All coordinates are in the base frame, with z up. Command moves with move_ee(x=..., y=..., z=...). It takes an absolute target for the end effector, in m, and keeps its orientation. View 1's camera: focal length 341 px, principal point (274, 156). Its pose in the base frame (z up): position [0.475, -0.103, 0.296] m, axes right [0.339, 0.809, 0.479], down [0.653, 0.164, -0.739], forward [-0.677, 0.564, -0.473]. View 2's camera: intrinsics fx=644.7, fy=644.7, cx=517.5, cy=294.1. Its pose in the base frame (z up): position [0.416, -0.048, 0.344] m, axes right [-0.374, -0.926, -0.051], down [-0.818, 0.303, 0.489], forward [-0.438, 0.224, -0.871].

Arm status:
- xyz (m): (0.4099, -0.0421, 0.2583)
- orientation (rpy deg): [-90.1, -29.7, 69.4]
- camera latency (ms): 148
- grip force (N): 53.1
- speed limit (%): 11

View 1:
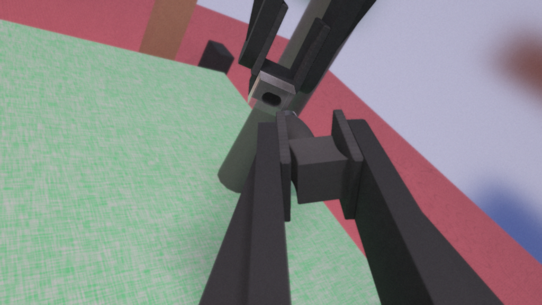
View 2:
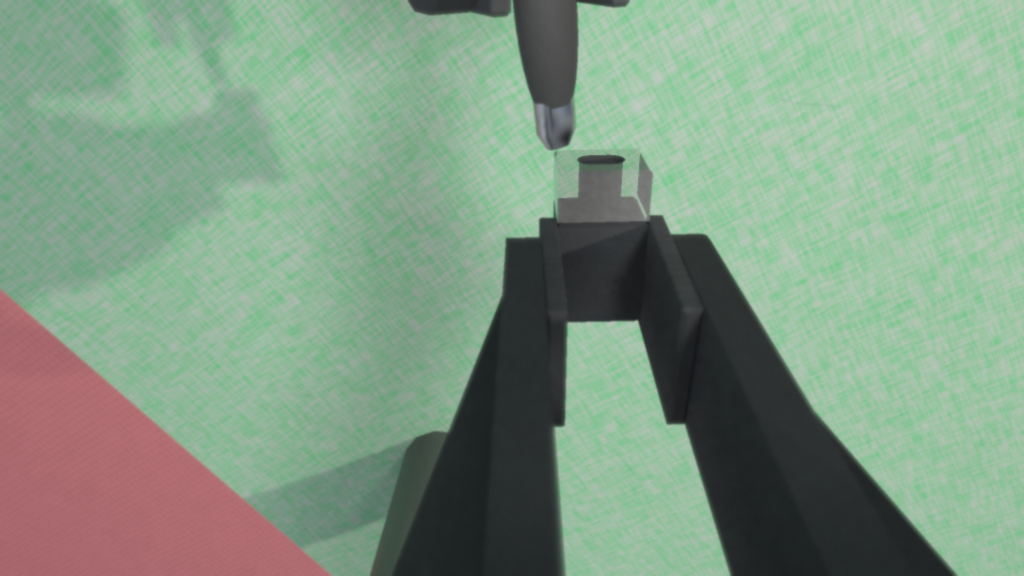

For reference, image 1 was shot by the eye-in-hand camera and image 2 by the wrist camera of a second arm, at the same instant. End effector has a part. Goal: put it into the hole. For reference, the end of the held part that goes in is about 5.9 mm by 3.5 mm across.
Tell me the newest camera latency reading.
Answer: 148 ms
